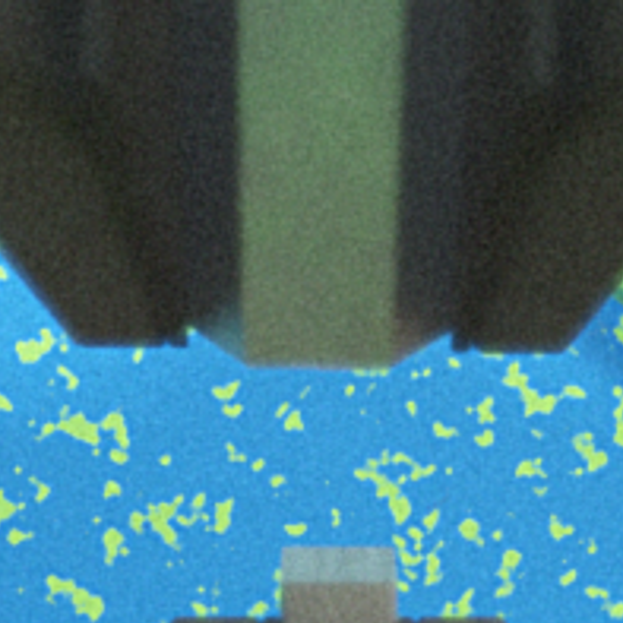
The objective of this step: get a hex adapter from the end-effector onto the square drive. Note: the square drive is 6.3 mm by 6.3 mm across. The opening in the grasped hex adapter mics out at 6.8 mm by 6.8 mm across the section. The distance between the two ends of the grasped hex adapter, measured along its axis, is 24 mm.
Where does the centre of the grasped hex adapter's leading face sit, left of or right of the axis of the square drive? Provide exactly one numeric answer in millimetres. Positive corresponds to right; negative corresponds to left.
-1
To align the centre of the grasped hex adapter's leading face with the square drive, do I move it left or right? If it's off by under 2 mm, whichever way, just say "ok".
ok
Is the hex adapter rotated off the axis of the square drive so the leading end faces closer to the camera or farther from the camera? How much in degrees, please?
farther, 8 deg
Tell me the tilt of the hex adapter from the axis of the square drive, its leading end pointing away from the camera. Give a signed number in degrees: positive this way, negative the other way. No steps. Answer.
8
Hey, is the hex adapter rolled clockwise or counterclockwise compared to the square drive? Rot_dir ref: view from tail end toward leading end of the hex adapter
clockwise
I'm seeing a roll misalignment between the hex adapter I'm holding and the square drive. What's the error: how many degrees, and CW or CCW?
31° CW
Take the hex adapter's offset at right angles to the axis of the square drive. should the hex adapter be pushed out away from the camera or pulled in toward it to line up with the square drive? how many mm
pulled in toward the camera, 1 mm
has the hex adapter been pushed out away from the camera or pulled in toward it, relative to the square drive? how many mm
pushed out away from the camera, 1 mm
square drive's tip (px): x=338, y=563
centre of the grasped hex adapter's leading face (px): x=320, y=330
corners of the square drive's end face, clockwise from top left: x=283, y=546, x=393, y=546, x=397, y=582, x=279, y=582
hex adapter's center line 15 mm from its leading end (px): x=323, y=24
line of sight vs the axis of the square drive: 72 deg
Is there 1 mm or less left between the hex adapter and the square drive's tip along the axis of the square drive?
no
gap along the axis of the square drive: 13 mm
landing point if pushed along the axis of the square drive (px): x=321, y=558
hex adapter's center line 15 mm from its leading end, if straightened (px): x=318, y=20
